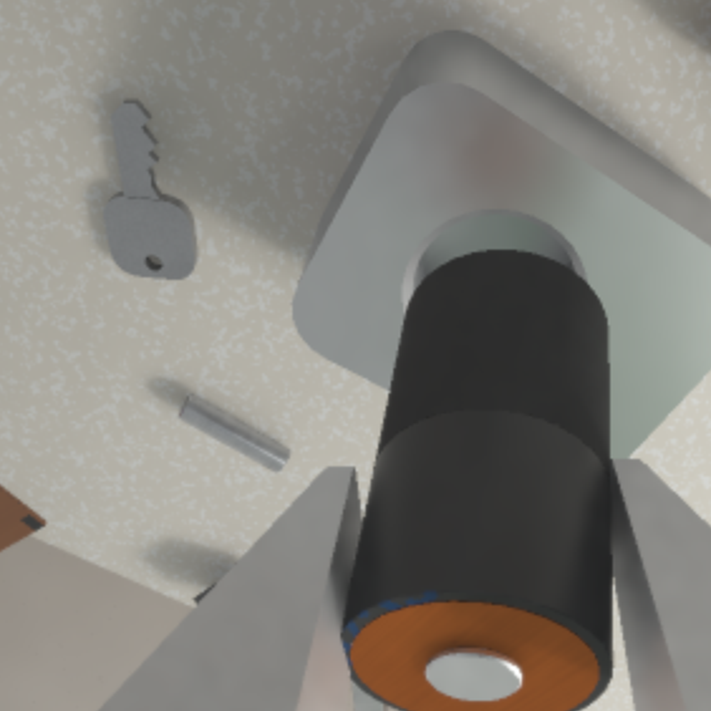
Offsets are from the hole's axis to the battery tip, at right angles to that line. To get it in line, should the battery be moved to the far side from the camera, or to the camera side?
To the far side from the camera, 15 mm.
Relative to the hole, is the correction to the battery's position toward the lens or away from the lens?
Away from the lens
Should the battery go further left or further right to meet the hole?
left
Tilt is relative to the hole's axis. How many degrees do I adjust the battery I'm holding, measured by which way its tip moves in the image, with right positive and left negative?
-4°
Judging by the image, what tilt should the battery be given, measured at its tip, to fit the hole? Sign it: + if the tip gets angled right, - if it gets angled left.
-4°
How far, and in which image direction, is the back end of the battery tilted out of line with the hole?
4° to the left
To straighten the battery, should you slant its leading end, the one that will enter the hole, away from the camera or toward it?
away
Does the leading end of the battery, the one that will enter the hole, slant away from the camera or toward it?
toward
